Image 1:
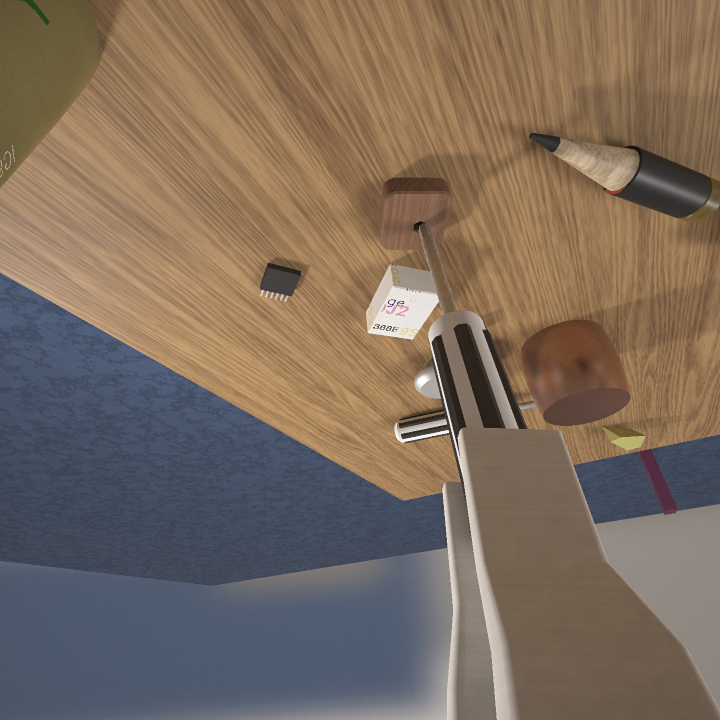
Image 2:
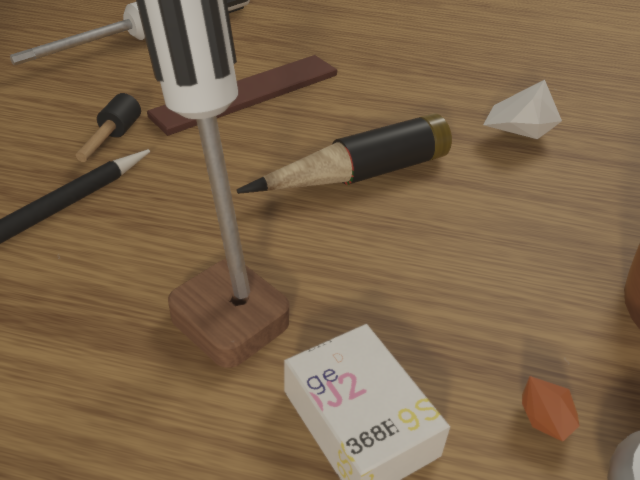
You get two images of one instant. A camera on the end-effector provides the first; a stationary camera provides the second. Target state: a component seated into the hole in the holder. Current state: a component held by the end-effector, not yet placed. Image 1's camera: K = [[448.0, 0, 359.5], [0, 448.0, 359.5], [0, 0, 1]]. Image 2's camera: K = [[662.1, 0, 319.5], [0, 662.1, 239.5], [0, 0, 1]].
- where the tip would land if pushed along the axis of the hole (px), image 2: (242, 295)
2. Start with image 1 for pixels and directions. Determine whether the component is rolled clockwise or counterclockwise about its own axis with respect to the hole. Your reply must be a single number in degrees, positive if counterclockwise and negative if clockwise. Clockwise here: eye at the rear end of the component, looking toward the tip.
2
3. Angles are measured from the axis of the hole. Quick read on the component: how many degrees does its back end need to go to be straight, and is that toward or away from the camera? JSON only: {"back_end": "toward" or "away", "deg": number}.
{"back_end": "away", "deg": 9}
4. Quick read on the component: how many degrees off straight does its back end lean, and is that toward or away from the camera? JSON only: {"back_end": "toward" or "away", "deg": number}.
{"back_end": "toward", "deg": 9}
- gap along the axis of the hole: 1 mm
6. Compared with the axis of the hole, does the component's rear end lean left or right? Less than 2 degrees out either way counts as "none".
right
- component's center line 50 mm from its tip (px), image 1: (447, 304)
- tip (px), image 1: (423, 227)
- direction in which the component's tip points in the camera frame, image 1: [-0.07, -0.73, 0.68]
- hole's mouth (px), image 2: (238, 298)
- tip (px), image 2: (242, 294)
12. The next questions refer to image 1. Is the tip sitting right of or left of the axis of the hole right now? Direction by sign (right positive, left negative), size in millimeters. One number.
1
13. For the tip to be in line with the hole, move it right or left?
left
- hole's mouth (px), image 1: (420, 227)
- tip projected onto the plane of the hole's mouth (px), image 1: (423, 226)
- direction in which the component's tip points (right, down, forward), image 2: [0.09, 0.81, 0.58]
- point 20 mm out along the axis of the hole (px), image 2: (235, 250)
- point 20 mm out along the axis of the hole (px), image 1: (426, 260)
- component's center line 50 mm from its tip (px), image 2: (212, 147)
